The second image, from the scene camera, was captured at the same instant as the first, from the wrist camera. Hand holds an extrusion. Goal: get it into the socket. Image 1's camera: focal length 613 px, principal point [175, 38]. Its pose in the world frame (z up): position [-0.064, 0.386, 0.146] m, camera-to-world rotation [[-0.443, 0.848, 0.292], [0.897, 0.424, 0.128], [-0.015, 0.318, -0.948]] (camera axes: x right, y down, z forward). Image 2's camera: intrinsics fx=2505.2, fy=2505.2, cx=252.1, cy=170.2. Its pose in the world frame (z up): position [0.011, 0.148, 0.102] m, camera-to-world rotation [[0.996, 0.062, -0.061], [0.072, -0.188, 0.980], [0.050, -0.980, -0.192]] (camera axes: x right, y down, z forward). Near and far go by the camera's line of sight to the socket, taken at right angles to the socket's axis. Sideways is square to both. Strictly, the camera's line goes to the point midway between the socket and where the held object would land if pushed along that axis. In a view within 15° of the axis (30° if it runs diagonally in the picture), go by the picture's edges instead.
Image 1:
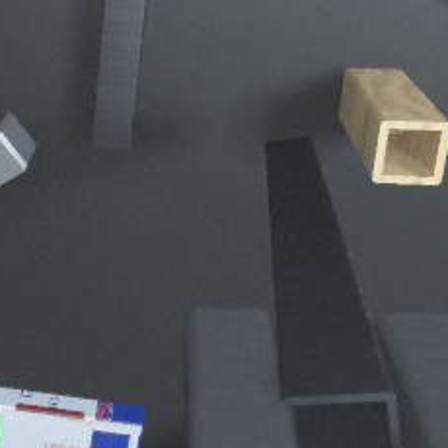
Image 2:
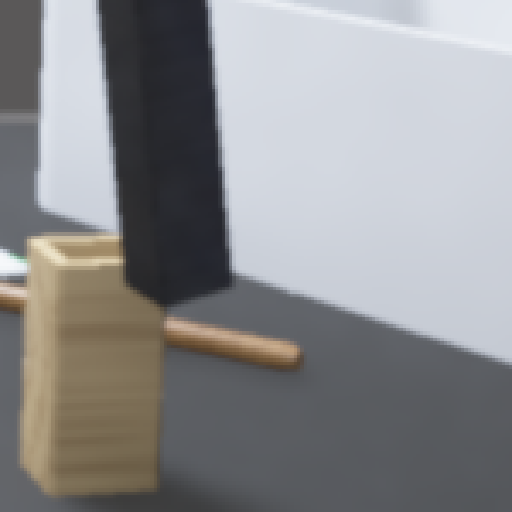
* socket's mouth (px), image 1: [411, 153]
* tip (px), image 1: [291, 161]
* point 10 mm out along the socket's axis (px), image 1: [429, 178]
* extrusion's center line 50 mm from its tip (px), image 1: [315, 292]
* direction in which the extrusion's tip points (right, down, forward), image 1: [0.12, -0.14, 0.98]
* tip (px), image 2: [178, 285]
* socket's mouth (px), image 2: [98, 249]
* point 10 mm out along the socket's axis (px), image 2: [101, 172]
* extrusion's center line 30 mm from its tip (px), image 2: [156, 44]
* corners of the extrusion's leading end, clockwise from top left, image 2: [121, 283], [193, 261], [236, 286], [163, 309]
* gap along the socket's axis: 1.5 mm
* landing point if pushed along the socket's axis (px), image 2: [178, 297]
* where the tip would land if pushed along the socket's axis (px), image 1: [290, 158]
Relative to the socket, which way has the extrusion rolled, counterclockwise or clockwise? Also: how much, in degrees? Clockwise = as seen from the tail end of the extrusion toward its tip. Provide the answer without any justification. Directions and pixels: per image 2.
counterclockwise, 11°
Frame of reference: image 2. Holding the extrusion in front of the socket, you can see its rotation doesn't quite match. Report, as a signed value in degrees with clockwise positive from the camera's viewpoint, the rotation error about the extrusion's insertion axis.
-11 degrees
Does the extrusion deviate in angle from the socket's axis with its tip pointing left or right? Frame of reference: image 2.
right
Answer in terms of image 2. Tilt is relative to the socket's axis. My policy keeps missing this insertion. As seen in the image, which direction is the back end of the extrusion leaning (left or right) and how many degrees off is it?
Left, 7 degrees
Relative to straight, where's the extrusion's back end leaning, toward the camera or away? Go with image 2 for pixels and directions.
It's leaning toward the camera.
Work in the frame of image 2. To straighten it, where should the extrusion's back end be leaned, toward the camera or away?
It should be leaned away from the camera.
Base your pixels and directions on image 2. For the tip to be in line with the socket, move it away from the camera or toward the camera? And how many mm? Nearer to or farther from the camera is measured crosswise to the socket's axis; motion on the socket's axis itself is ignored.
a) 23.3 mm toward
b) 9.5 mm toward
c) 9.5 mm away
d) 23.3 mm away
d
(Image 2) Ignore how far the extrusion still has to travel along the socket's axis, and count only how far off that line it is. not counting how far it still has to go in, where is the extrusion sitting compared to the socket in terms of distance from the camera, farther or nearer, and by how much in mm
nearer, 23.3 mm
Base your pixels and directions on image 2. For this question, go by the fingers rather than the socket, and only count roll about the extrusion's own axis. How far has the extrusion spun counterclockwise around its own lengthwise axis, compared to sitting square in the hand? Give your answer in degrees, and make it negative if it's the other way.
+11
